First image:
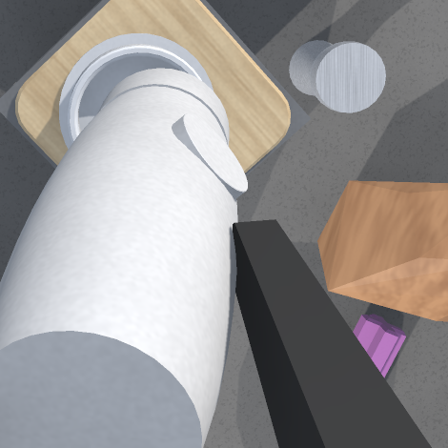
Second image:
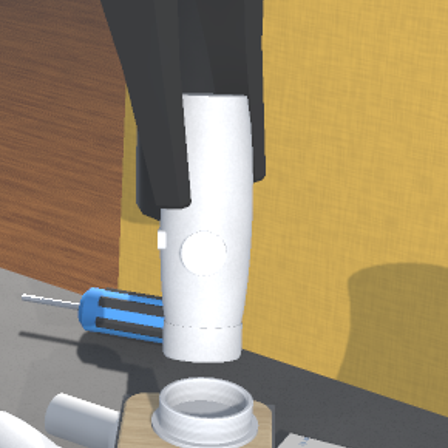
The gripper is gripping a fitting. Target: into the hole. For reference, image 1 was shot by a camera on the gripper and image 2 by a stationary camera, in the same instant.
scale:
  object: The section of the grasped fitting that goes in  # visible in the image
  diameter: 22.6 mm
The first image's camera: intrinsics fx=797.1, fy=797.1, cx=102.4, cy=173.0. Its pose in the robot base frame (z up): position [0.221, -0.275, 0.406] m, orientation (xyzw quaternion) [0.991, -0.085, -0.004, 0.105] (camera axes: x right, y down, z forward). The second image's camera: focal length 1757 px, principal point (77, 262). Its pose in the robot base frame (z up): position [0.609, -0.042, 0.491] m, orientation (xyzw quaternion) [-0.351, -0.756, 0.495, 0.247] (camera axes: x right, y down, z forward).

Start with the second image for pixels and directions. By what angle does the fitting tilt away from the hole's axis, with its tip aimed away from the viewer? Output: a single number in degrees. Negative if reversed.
-15
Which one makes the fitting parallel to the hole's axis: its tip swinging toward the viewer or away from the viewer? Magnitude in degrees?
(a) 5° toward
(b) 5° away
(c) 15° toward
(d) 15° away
d
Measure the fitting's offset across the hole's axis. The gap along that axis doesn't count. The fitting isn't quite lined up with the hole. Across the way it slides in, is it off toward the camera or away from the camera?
toward
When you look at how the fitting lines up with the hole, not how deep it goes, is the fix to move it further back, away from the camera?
Yes
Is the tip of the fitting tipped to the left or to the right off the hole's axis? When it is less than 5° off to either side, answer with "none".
none
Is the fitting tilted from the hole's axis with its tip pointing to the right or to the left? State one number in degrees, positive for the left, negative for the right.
-2
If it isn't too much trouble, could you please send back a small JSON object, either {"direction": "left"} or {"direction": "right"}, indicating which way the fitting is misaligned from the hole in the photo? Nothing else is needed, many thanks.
{"direction": "left"}
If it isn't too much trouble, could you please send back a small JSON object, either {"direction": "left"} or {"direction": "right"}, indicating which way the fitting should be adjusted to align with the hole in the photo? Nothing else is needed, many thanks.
{"direction": "right"}
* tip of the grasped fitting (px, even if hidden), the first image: (162, 130)
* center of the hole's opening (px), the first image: (139, 118)
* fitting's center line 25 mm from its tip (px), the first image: (146, 190)
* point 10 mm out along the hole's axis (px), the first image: (142, 126)
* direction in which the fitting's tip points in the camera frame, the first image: [0.16, -0.40, 0.90]
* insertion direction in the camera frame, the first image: [-0.01, -0.21, 0.98]
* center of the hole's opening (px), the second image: (206, 397)
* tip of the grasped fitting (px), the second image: (201, 355)
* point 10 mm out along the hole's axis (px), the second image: (208, 366)
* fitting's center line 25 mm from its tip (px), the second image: (204, 269)
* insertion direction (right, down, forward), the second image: [-0.03, 0.92, 0.39]
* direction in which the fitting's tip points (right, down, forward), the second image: [-0.02, 0.99, 0.13]
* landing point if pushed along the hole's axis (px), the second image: (199, 400)
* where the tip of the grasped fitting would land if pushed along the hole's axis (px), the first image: (156, 118)
